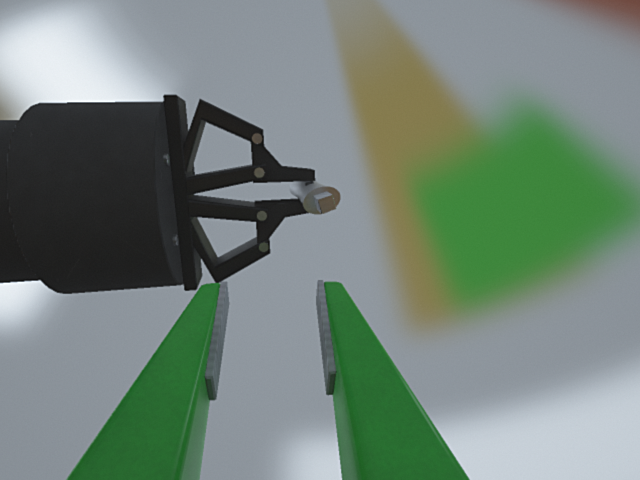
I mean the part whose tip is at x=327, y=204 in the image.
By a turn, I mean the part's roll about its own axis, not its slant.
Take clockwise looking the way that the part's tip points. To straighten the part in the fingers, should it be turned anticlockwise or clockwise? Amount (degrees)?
Anticlockwise, 16°

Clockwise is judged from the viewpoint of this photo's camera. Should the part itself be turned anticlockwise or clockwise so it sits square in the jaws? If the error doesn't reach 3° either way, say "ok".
Clockwise
